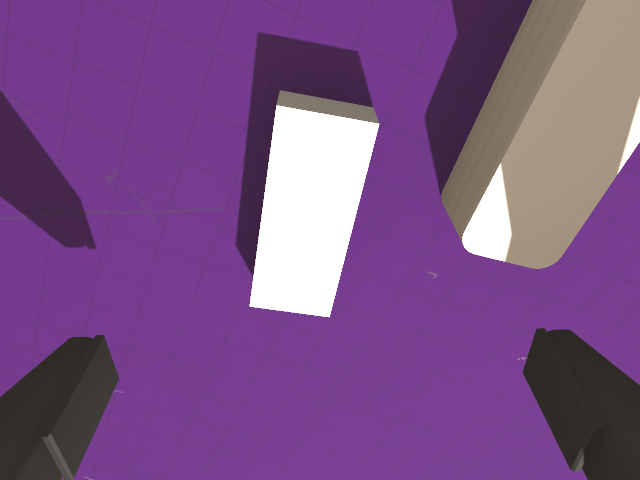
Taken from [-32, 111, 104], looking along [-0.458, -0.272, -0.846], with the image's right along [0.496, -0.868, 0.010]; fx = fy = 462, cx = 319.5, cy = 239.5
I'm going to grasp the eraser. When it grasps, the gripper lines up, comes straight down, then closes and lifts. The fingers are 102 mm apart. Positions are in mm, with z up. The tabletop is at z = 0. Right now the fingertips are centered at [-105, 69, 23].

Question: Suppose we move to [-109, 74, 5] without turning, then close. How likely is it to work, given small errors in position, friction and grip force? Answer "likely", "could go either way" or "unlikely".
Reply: could go either way
